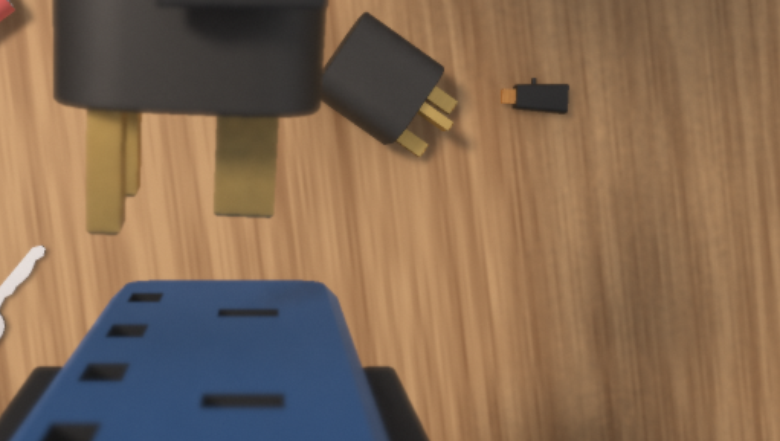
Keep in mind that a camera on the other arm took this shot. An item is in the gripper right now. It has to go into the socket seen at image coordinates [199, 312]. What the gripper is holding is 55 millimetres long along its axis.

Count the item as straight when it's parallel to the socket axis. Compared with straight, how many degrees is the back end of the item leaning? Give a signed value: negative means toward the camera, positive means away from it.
-6°
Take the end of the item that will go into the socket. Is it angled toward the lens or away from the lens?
Away from the lens
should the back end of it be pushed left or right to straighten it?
left
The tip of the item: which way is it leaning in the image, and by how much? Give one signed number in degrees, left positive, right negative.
2°
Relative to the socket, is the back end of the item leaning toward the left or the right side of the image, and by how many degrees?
Toward the right side, 2 degrees
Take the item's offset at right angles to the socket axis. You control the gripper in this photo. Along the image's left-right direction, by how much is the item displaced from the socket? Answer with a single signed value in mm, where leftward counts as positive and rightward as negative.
+1.6 mm
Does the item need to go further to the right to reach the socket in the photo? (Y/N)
Y
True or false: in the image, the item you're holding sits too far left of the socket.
True
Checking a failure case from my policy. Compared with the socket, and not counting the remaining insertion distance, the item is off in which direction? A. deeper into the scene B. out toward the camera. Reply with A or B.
B
